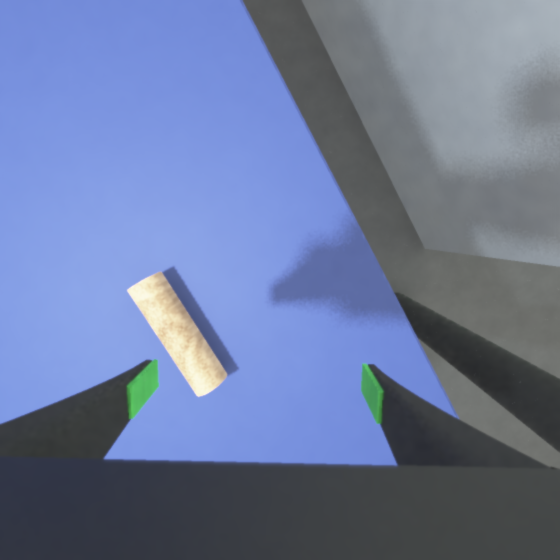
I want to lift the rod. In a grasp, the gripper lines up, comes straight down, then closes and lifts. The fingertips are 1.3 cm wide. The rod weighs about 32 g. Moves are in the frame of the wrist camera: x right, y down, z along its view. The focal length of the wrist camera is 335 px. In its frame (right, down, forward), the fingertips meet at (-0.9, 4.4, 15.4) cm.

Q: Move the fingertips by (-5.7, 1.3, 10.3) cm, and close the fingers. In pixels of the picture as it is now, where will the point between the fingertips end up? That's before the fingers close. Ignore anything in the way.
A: (193, 353)

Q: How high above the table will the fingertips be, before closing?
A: 1.0 cm

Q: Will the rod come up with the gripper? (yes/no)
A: yes

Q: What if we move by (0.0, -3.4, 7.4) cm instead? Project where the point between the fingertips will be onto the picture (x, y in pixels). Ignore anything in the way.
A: (266, 293)

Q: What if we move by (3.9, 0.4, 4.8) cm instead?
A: (328, 358)

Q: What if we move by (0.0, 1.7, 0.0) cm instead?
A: (259, 411)

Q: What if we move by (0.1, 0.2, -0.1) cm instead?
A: (262, 380)

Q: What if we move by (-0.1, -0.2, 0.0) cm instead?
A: (256, 370)

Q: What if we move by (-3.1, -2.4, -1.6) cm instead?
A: (181, 327)

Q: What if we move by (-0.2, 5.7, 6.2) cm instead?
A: (262, 436)

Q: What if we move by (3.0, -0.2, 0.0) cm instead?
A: (324, 369)
